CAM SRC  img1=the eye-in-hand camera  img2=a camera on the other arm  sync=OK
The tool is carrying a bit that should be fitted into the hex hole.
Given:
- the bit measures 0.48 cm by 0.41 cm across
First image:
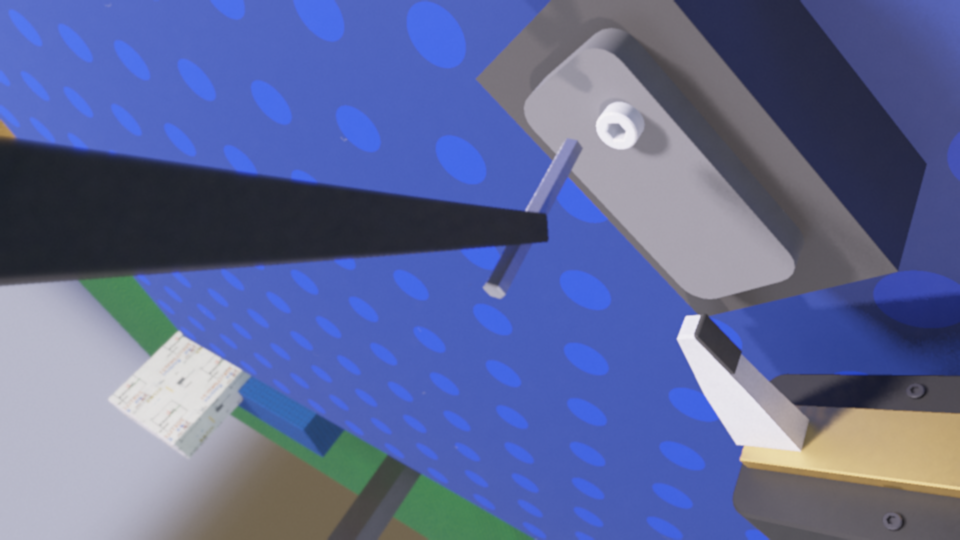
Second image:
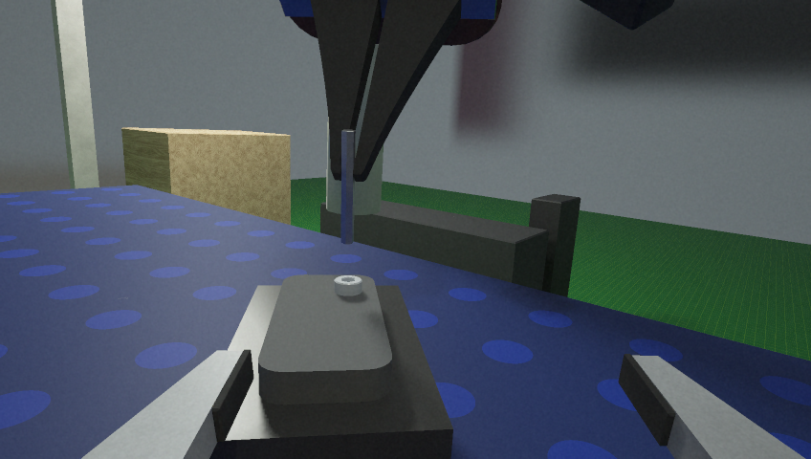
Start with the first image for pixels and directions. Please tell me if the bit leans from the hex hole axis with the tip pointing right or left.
Left
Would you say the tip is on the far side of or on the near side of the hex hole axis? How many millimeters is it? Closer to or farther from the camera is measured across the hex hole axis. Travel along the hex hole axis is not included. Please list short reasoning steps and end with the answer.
The first image: tip at (573, 145), hex hole at (615, 132)
The second image: tip at (347, 242), hex hole at (348, 279)
Let g be the gap along the axis, d the offset away from the first image's camera, and s the offset to the right in the first image
s ≈ -5.9 mm
In the first image it looks 7.3 mm out along the axis: 0.68 g + 0.73 d + 0.02 s = 7.3
In the second image it looks 13.4 mm out along the axis: 0.95 g - 0.1 d - 0.31 s = 13.4
Solving: g = 12.1 mm, d = -1.1 mm
So: 1.1 mm to the near side
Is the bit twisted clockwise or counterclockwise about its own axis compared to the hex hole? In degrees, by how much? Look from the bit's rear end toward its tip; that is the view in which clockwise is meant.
17° clockwise
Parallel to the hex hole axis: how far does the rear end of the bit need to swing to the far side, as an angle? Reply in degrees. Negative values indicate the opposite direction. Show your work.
Tip at (573, 145)
30 mm back along its center line: (516, 250)
If it were straight, that would be at (503, 236)
The difference has a component of 4.2 px to the far side
At about 2.87 px/mm, that's 4.2 / 2.87 = 1.5 mm
Its rear end leans asin(1.5 / 30) = 3° that way, so its tip points to the near side
So: -3
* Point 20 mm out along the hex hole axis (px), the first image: (576, 186)
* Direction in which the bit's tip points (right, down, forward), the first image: [0.43, -0.77, 0.47]
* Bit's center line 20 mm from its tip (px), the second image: (347, 189)
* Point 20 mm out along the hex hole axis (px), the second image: (349, 224)
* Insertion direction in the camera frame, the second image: [-0.05, 0.97, 0.22]
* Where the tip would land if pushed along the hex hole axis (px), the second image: (346, 274)
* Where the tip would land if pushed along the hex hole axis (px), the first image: (597, 113)
